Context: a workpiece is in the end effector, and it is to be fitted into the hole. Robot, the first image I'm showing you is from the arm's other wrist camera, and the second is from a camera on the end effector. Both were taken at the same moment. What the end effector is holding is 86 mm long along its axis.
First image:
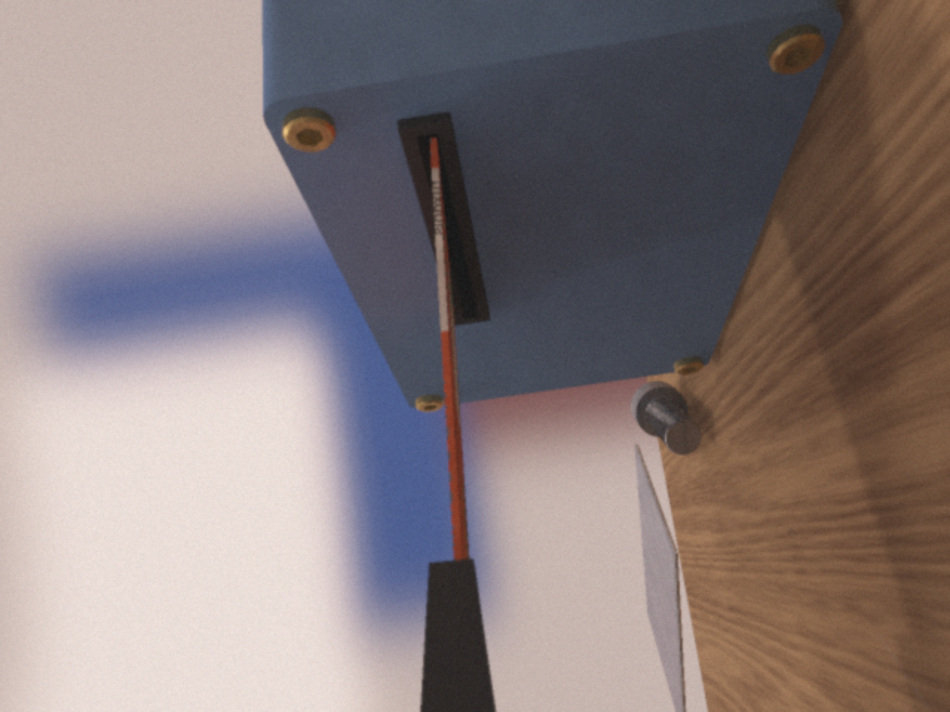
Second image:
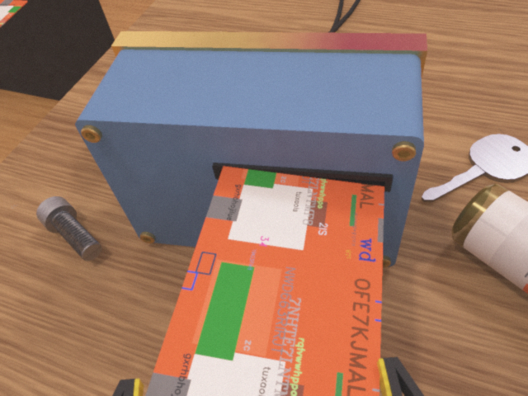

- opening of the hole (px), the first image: (453, 243)
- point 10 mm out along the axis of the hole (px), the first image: (459, 296)
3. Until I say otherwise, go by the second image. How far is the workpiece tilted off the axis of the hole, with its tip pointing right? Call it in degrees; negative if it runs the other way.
0
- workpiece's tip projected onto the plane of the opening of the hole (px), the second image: (302, 176)
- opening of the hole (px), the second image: (299, 178)
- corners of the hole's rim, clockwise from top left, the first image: (416, 136), (437, 133), (478, 317), (464, 319)
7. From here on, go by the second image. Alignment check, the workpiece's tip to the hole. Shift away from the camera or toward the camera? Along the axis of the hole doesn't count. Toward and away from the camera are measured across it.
away
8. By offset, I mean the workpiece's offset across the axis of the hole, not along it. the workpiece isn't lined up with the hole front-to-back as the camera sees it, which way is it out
forward, toward the camera
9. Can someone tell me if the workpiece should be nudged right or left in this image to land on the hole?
It should be nudged left.
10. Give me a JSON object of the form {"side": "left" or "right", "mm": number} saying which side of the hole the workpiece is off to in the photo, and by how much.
{"side": "right", "mm": 0.7}
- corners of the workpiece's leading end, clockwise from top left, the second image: (227, 166), (380, 185), (379, 187), (227, 168)
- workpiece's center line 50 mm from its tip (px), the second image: (277, 312)
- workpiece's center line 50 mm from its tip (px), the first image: (462, 545)
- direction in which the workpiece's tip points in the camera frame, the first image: [-0.07, -0.91, 0.40]
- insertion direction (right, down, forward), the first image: [-0.11, -0.91, 0.41]
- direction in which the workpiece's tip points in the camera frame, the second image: [0.19, -0.76, 0.63]
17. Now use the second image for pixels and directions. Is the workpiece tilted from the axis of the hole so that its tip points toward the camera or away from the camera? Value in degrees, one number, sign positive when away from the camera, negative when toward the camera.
3
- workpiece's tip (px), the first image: (444, 243)
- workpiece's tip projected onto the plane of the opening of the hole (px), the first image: (444, 242)
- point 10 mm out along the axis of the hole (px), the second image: (295, 201)
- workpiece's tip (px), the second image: (301, 176)
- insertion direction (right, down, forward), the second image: [0.18, -0.78, 0.59]
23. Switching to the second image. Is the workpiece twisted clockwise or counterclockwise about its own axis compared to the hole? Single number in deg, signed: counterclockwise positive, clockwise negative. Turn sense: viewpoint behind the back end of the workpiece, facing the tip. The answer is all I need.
-5
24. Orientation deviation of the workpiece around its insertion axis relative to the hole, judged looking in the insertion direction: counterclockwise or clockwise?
clockwise
